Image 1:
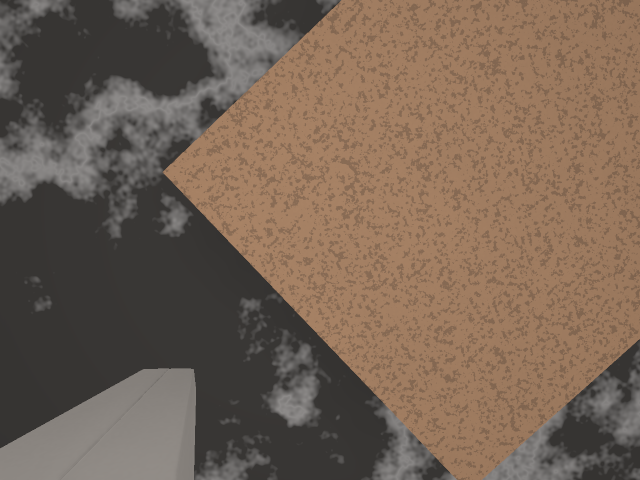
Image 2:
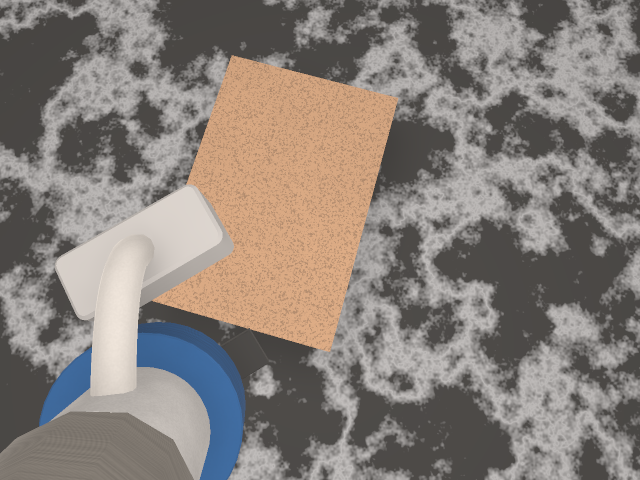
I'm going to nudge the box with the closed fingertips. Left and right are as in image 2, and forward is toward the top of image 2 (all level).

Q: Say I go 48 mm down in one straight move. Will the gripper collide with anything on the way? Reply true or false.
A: false
